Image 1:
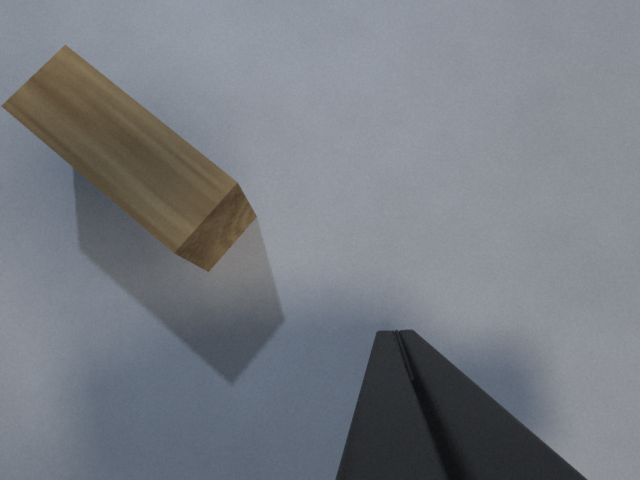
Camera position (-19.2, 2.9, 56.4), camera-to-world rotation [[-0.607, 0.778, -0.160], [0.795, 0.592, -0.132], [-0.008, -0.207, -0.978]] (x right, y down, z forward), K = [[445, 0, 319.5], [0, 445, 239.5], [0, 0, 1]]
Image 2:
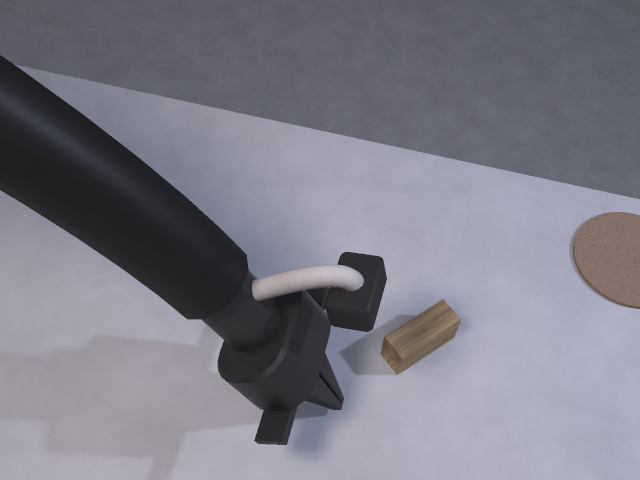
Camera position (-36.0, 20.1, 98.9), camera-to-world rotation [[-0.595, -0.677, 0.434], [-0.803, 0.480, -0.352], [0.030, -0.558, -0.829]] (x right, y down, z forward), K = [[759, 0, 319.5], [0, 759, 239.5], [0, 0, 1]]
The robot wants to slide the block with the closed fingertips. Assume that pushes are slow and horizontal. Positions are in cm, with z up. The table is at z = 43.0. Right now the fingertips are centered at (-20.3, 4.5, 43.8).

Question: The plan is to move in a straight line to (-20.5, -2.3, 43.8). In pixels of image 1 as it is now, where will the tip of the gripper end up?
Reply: (209, 187)

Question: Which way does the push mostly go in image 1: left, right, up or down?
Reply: left

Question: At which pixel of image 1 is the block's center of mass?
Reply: (142, 167)

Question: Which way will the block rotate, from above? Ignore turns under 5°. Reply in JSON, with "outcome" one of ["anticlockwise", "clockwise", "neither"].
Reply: {"outcome": "anticlockwise"}
